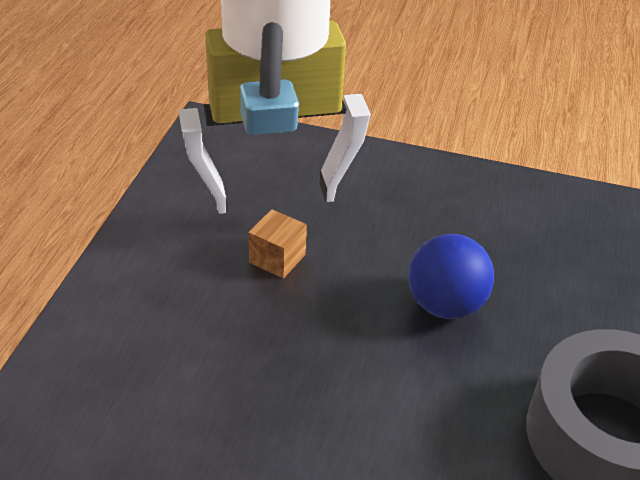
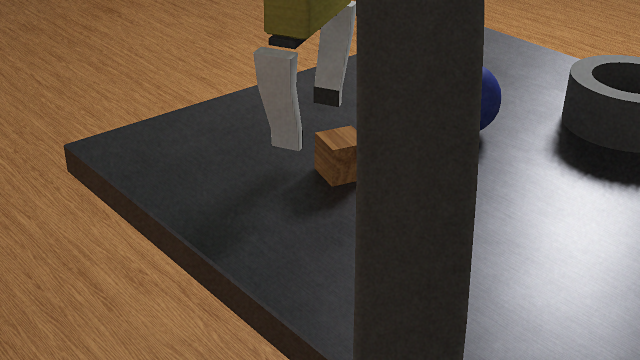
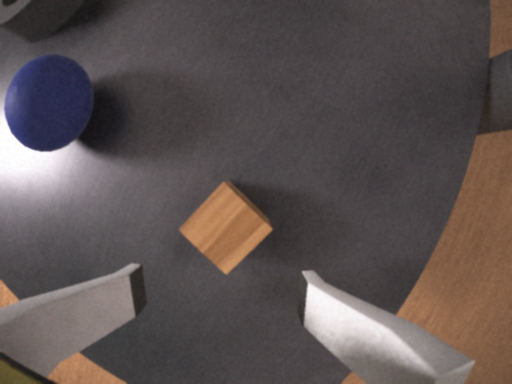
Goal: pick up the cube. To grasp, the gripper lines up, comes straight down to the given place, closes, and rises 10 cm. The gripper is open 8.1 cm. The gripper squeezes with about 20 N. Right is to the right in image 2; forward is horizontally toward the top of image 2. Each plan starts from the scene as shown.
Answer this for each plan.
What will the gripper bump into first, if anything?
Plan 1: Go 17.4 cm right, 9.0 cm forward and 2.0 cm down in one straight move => The cube
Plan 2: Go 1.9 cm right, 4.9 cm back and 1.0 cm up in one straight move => Nothing
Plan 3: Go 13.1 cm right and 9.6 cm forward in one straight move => The ball
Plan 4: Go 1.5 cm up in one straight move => Nothing
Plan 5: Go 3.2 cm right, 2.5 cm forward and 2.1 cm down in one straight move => The cube
